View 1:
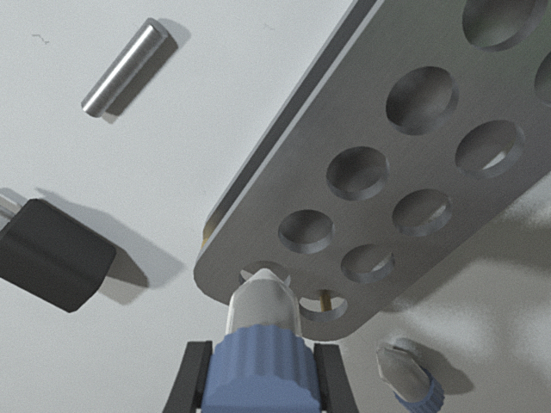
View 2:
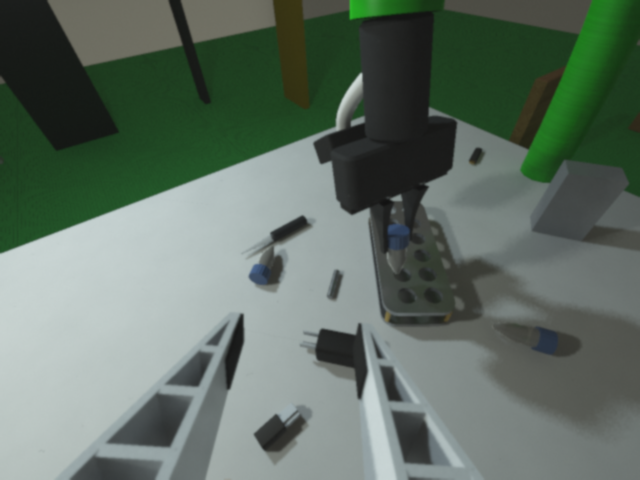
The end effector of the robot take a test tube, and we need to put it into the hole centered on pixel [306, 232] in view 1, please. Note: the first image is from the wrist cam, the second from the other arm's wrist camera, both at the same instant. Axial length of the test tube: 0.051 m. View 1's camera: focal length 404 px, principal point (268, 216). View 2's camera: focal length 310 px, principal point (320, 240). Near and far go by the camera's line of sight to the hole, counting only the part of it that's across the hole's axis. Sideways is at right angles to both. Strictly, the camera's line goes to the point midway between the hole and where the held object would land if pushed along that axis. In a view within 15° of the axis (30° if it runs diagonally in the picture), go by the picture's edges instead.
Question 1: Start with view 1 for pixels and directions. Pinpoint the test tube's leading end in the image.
(264, 274)
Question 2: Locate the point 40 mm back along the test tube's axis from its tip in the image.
(262, 375)
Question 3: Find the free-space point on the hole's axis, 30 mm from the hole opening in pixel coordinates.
(312, 301)
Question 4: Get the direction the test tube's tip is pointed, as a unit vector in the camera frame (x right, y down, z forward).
[0.00, -0.40, 0.91]
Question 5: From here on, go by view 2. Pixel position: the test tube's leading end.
(396, 272)
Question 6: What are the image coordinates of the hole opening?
(402, 274)
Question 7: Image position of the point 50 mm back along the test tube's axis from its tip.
(396, 231)
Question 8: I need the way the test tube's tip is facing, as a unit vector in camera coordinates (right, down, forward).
[0.14, 0.81, 0.57]
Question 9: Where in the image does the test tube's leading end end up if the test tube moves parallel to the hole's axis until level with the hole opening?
(394, 282)
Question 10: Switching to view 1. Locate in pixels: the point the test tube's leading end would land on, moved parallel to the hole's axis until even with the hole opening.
(266, 239)
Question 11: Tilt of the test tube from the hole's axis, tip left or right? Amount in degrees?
Left, 1°
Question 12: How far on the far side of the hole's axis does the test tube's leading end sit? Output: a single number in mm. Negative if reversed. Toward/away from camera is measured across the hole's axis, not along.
+2.5
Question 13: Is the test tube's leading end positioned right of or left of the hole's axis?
Left
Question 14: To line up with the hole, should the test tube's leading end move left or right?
Right
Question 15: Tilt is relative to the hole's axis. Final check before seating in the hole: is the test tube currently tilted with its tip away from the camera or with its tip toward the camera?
It is tilted with its tip 13° away from the camera.
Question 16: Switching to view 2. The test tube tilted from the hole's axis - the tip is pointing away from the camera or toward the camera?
Toward
